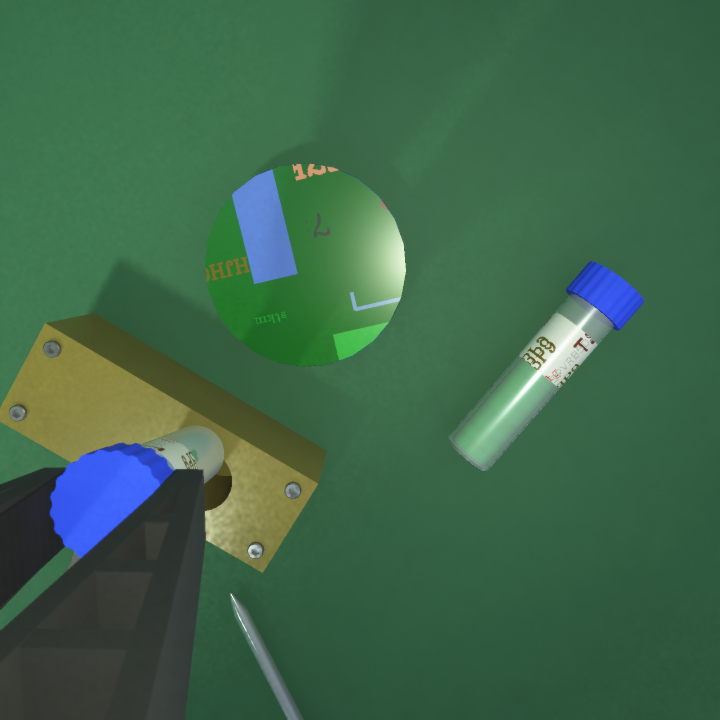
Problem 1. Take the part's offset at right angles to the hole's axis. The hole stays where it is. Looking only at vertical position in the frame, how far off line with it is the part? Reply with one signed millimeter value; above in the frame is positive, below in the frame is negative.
+9 mm
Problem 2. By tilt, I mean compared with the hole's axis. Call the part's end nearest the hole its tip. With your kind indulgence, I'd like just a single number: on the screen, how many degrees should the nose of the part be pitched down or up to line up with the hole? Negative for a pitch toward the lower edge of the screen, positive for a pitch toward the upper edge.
+9°
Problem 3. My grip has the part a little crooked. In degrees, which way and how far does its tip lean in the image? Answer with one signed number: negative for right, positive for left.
3°
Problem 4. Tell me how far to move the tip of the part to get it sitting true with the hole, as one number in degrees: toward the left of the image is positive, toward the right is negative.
-3°
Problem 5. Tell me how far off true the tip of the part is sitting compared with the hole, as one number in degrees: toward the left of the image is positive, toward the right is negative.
3°
